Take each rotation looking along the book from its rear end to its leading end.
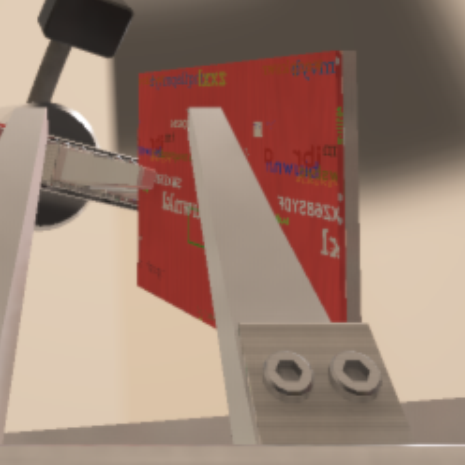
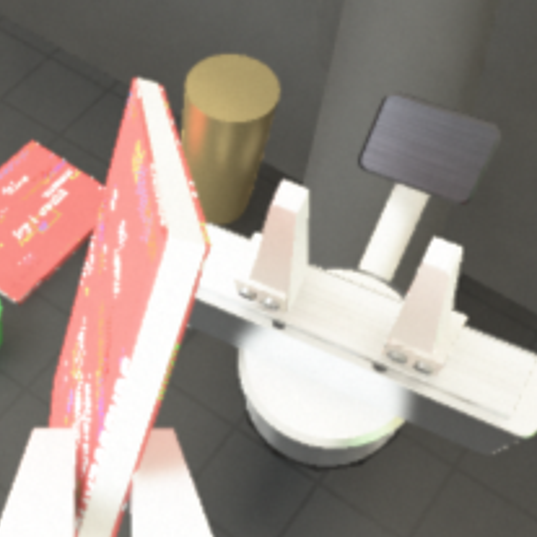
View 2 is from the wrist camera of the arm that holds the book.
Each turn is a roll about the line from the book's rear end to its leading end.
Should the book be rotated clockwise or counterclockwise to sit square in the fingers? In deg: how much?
14.4 deg counterclockwise
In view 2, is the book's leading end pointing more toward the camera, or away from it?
away
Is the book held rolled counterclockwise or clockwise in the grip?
clockwise
